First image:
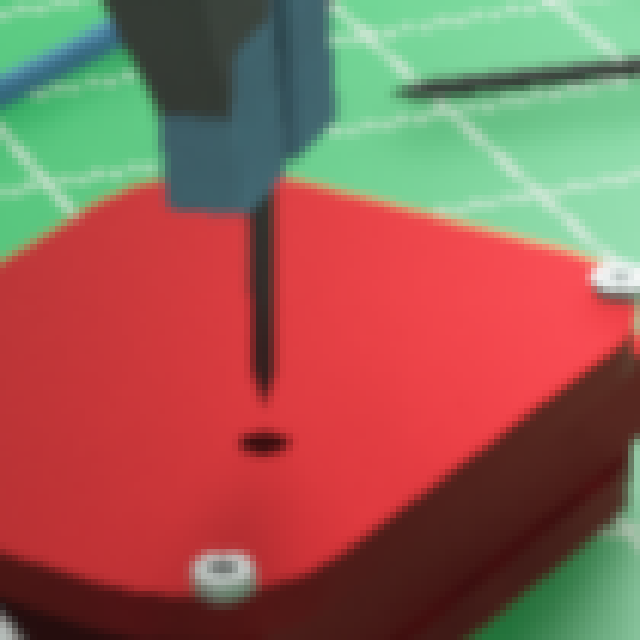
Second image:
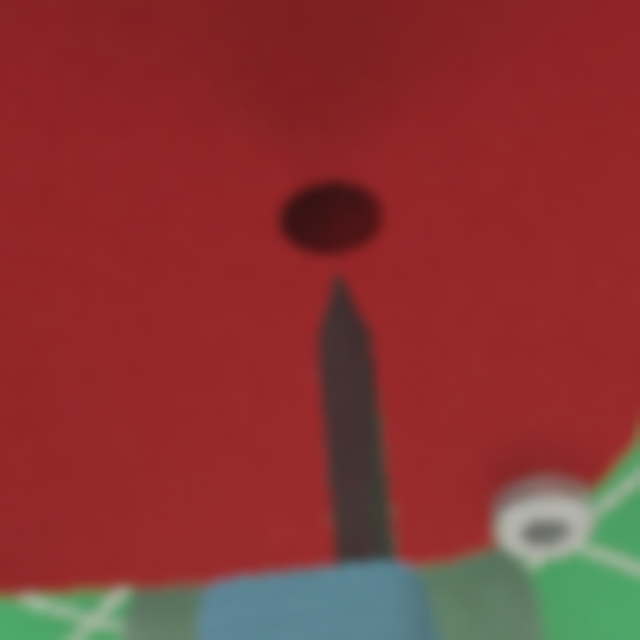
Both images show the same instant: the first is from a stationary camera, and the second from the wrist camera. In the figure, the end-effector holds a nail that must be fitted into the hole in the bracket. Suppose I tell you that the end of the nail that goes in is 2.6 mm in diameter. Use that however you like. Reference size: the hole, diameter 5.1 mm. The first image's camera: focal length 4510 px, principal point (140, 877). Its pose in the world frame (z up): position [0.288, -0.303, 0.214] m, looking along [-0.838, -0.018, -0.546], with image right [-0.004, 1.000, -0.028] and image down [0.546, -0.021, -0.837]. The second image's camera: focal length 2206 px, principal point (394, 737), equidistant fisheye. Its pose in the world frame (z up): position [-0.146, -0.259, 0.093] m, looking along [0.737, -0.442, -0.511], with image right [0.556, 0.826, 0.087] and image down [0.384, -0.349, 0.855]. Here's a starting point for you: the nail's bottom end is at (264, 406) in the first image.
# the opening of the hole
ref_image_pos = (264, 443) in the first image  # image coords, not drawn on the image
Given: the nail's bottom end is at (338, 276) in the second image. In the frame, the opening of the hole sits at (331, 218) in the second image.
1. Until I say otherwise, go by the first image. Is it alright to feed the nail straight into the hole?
Yes. It's lined up and straight, so push it straight in.
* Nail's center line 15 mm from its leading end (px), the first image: (262, 257)
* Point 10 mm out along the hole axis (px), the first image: (262, 345)
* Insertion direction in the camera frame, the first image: [0.03, 0.84, 0.55]
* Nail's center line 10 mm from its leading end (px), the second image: (354, 445)
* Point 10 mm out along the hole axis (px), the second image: (346, 378)
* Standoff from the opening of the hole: 3.8 mm
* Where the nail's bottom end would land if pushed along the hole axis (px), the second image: (332, 218)
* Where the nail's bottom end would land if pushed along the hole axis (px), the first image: (265, 443)
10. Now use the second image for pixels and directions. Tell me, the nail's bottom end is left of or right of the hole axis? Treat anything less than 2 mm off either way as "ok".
ok
